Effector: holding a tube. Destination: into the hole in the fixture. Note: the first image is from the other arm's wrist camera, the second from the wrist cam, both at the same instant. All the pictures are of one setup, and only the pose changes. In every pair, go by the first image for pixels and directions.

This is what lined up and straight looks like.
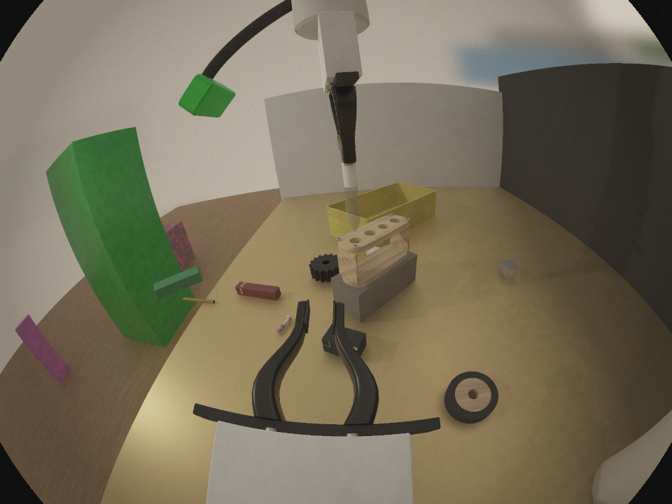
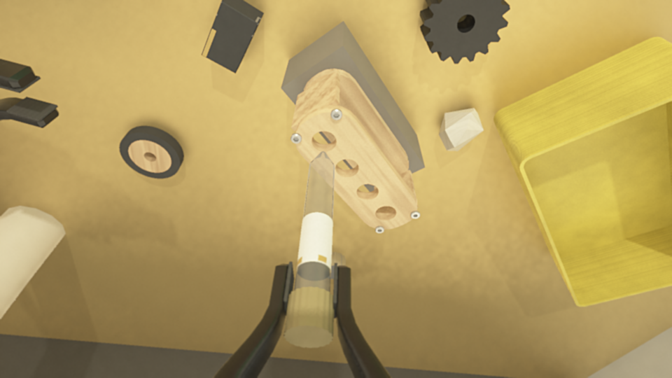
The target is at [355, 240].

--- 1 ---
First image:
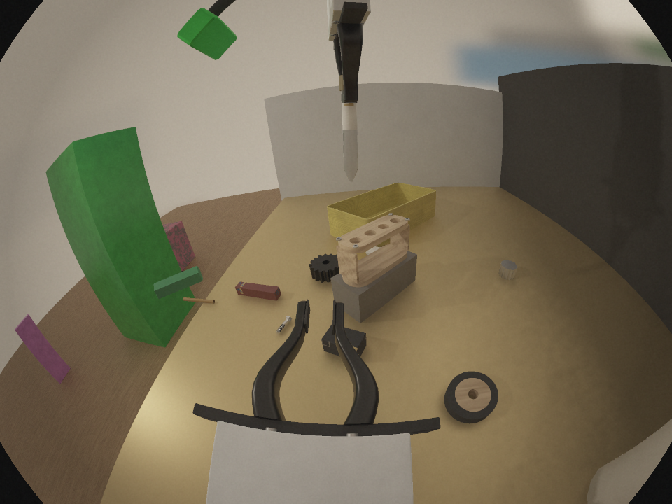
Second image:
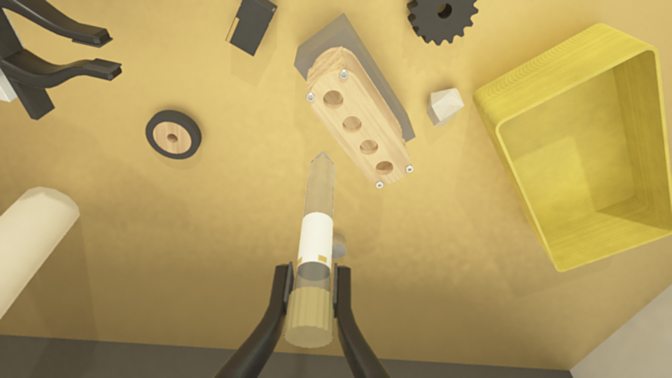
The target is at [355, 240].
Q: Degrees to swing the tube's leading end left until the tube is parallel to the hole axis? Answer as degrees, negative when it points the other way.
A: -4.3

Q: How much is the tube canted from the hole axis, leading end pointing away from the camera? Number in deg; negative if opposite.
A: 1.5
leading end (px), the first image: [351, 181]

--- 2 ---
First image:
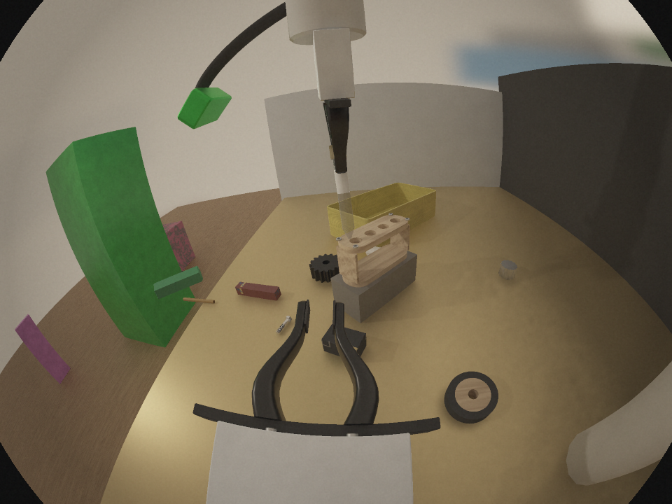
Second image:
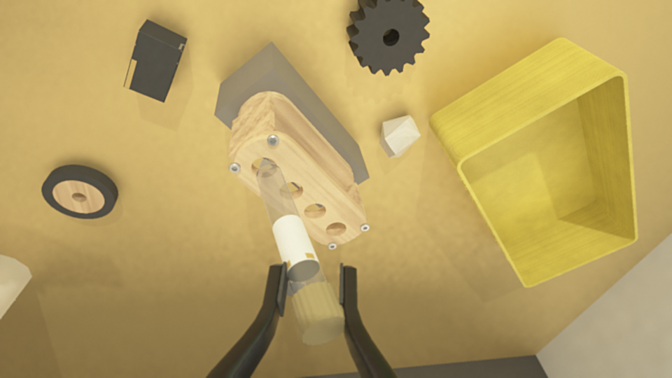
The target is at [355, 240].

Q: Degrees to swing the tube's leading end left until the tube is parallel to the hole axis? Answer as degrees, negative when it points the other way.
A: 2.1

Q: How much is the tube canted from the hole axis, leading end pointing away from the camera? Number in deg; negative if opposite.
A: -11.5
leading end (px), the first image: [349, 238]

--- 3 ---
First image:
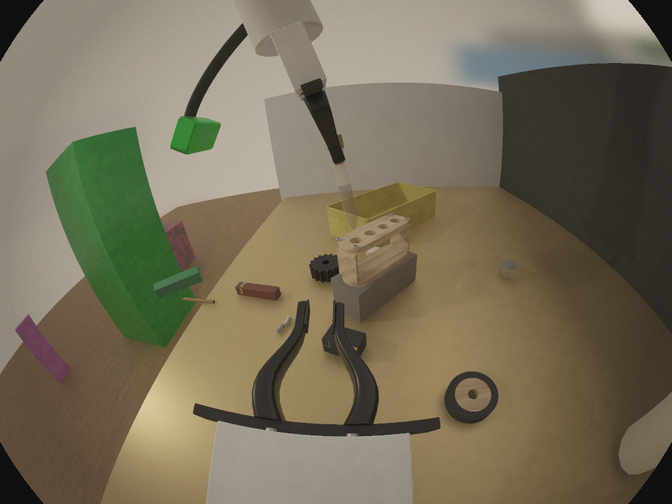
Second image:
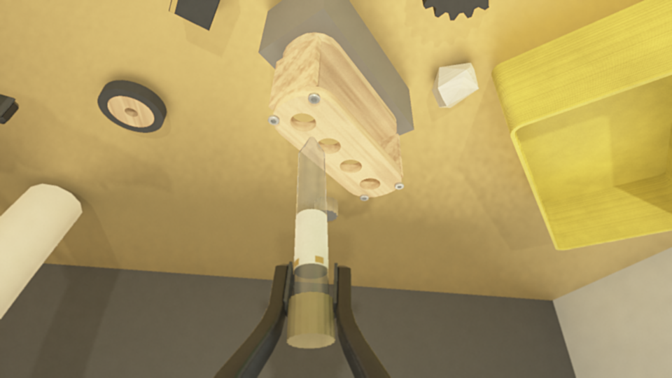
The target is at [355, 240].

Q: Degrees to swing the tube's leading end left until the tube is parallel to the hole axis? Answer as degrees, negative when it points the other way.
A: 6.4

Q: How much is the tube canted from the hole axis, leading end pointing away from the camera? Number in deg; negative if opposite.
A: -3.0
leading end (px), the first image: [353, 228]

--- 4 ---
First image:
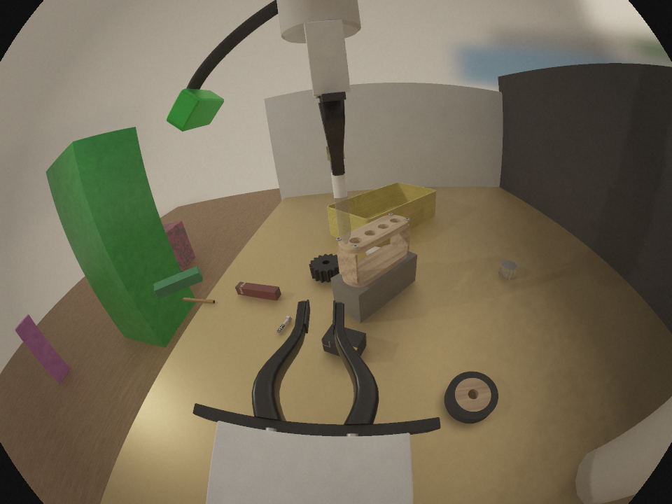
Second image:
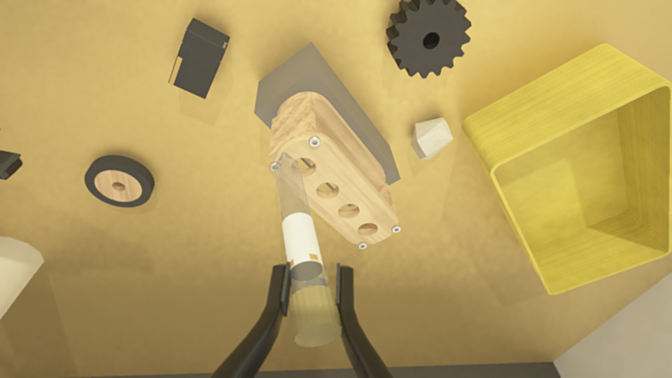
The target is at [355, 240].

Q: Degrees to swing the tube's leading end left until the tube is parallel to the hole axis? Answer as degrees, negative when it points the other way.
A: 0.5

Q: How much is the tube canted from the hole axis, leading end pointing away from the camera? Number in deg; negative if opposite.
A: -7.4
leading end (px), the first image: [346, 243]
